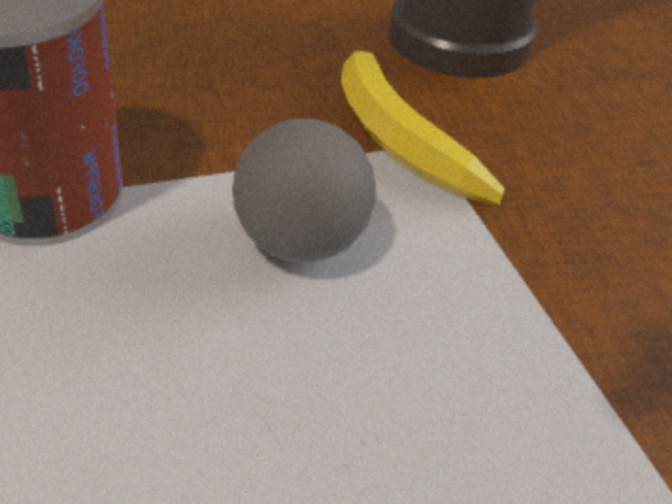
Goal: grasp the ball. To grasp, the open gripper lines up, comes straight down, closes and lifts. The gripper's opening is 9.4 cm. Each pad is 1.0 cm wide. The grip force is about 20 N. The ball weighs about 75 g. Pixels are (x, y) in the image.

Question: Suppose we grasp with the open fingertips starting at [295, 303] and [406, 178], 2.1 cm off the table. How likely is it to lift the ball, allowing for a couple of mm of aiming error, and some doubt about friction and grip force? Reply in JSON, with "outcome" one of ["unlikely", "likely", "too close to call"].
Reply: {"outcome": "unlikely"}
